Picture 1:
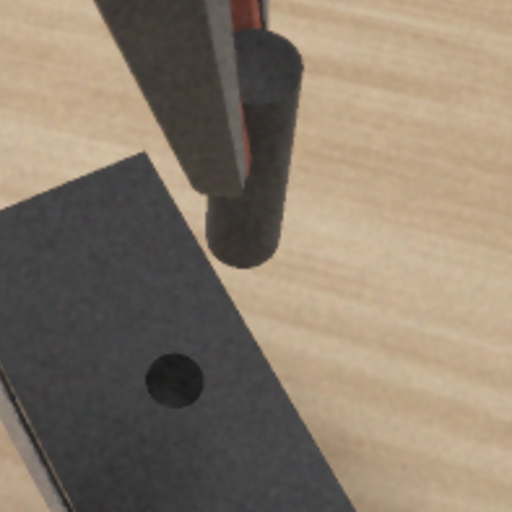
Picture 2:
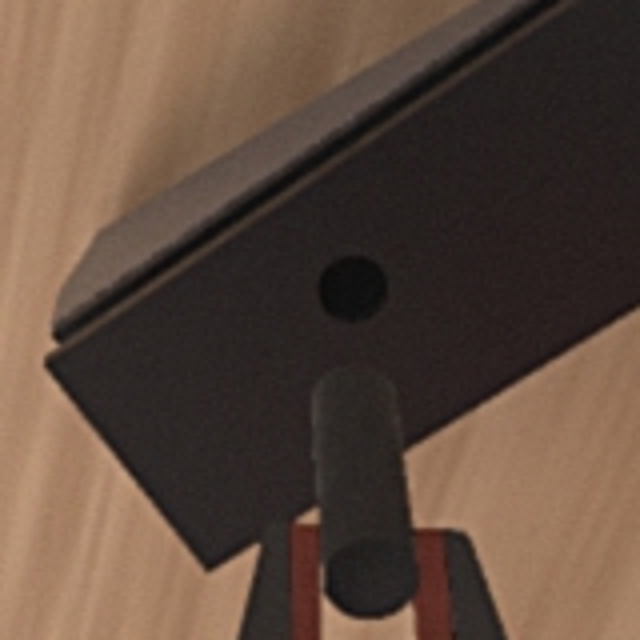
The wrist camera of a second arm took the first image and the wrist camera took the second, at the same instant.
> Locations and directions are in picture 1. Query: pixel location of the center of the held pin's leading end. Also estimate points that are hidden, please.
(242, 235)
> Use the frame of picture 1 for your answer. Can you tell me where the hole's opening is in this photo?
(175, 380)
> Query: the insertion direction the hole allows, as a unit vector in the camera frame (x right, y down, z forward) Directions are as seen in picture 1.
[-0.16, 0.41, 0.90]
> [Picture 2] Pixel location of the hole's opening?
(352, 289)
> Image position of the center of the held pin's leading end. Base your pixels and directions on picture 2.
(354, 400)
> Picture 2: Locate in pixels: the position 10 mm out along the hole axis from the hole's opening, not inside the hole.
(357, 320)
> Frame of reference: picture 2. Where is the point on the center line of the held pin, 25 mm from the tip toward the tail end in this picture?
(368, 548)
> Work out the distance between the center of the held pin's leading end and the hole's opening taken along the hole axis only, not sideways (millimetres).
40.6 mm
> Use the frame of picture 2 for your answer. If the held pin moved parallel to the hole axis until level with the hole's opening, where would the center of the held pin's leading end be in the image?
(336, 258)
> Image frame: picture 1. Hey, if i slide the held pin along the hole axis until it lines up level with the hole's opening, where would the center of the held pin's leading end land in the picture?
(202, 371)
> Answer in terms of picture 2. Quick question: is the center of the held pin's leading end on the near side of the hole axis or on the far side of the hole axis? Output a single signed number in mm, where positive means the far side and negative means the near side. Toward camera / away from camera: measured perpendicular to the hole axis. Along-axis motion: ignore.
-3.7
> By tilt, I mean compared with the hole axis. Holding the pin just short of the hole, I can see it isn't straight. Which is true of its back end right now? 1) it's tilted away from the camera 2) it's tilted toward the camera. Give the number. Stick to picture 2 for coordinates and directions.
1
